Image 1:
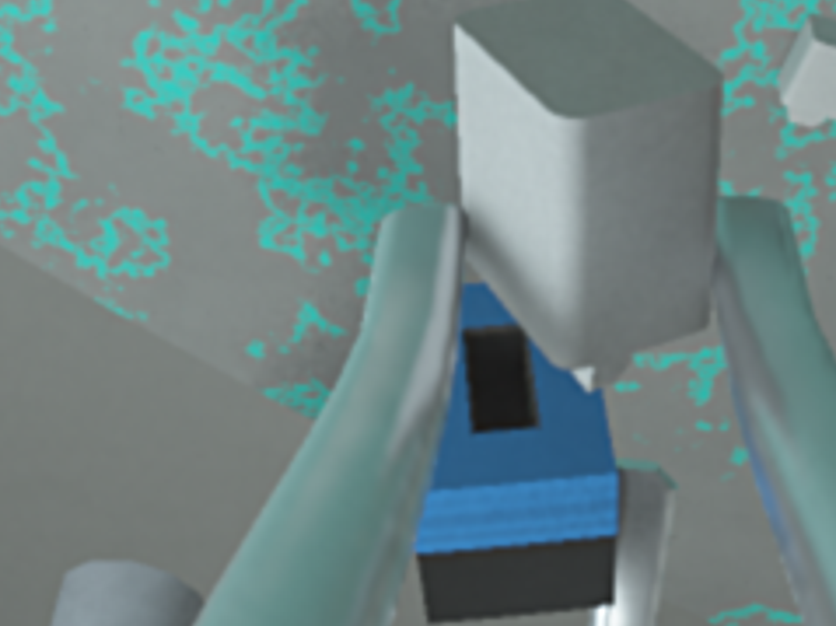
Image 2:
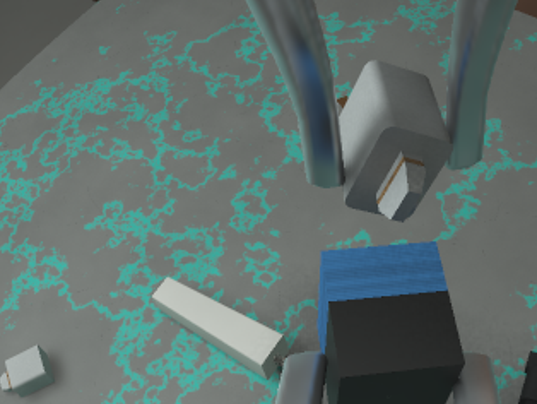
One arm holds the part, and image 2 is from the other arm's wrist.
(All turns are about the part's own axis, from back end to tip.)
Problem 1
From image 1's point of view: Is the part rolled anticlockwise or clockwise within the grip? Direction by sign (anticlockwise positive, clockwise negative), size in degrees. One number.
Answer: 26.7
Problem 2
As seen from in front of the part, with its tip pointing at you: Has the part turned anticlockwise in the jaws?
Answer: no
